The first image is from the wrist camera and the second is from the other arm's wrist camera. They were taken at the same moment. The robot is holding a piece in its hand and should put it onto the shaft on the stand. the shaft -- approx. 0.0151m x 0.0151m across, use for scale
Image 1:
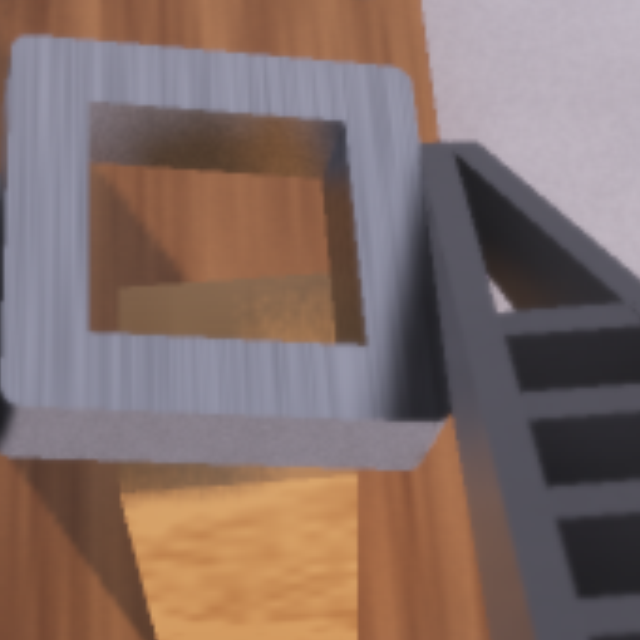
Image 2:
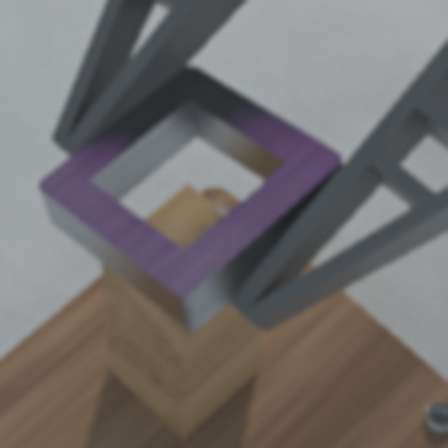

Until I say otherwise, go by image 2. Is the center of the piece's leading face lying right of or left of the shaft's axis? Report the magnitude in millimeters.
Right, 0.7 mm

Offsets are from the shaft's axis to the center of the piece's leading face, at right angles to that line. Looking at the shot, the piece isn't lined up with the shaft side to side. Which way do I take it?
Left

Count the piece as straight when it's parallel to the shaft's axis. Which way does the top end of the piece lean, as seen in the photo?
Left

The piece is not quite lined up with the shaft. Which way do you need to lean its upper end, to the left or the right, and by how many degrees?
To the right, 11°

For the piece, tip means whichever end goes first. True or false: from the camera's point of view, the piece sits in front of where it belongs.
True

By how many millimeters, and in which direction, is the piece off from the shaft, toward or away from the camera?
0.7 mm toward the camera

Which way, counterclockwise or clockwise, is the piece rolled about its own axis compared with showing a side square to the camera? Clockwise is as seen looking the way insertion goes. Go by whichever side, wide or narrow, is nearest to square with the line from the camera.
Counterclockwise

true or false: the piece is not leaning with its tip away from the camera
true

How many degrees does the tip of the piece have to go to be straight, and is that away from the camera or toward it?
10°, away from the camera

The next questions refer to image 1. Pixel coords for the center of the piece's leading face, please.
[204, 277]

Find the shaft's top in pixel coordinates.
[233, 378]

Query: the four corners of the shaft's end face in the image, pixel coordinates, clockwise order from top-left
[117, 287], [338, 271], [357, 475], [119, 493]

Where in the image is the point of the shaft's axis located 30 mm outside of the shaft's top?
[200, 111]

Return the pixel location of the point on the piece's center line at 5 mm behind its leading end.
[220, 232]

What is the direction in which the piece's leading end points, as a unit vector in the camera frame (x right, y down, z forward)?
[-0.23, 0.59, 0.77]

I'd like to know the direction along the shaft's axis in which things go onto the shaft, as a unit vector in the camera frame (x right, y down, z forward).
[0.01, 0.59, 0.81]

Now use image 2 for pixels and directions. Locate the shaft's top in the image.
[187, 257]

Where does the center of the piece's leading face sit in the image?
[195, 207]

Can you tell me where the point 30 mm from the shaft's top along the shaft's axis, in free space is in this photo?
[193, 119]

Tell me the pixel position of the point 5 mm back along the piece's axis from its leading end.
[188, 179]

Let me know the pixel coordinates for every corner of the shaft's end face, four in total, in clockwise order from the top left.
[100, 255], [188, 182], [275, 259], [187, 337]

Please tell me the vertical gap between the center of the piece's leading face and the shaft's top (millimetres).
13.1 mm

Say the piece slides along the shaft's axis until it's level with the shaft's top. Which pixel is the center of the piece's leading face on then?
[193, 262]

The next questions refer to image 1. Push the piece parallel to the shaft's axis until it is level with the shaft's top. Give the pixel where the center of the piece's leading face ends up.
[218, 379]
